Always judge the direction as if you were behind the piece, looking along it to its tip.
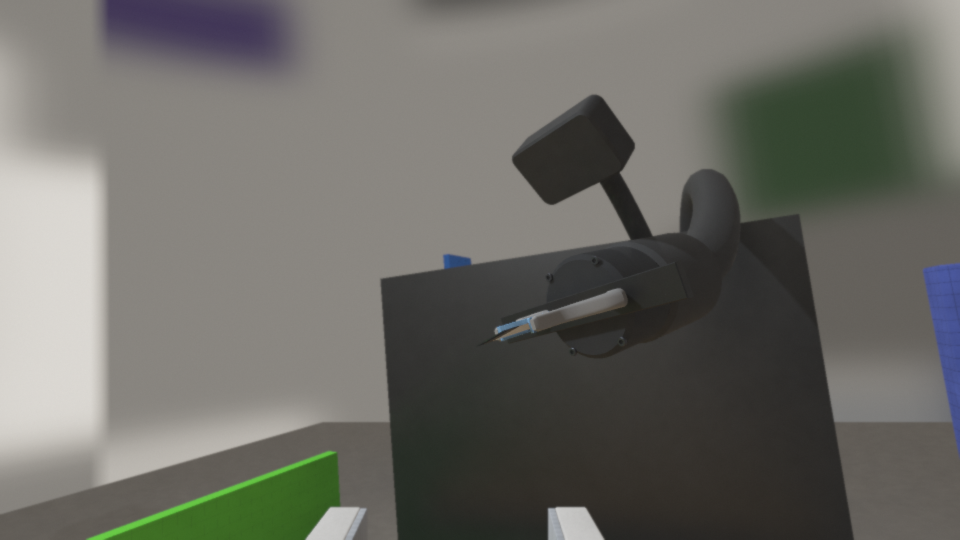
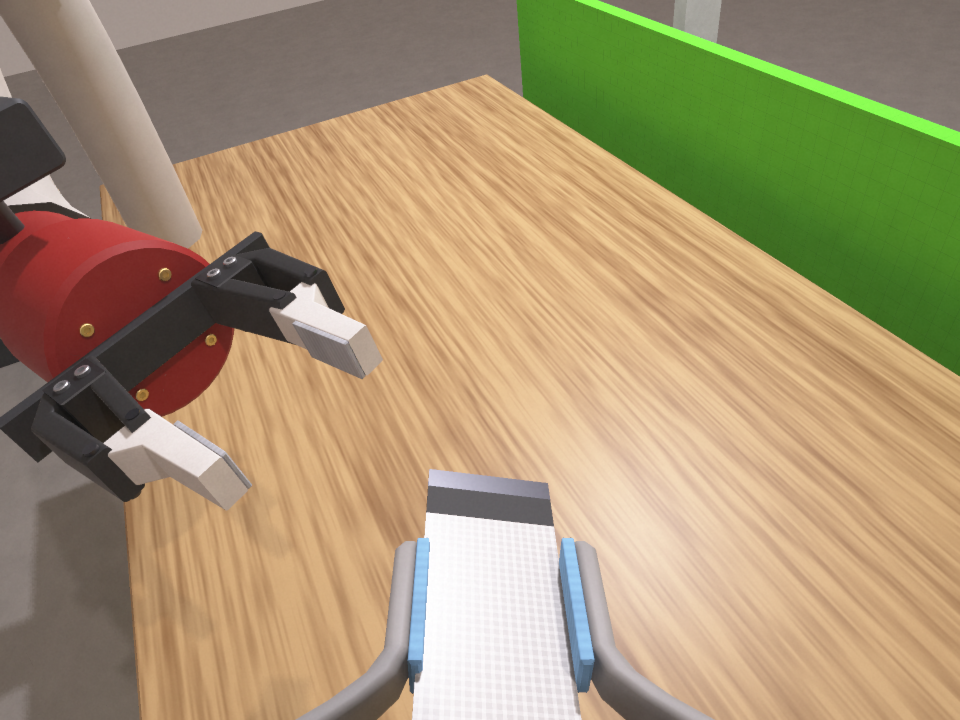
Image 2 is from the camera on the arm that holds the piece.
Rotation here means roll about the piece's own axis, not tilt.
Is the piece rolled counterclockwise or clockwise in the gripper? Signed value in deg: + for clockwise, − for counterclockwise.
9
